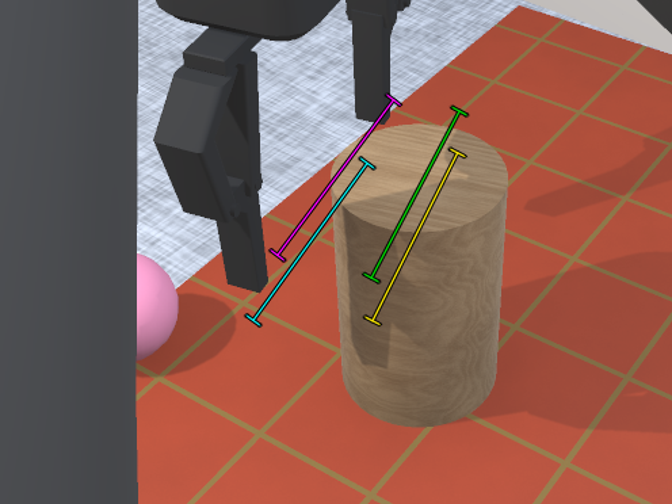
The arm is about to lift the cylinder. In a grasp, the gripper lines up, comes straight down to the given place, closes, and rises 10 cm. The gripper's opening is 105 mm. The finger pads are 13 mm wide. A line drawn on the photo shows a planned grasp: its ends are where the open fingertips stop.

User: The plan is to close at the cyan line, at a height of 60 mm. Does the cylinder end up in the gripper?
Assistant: No
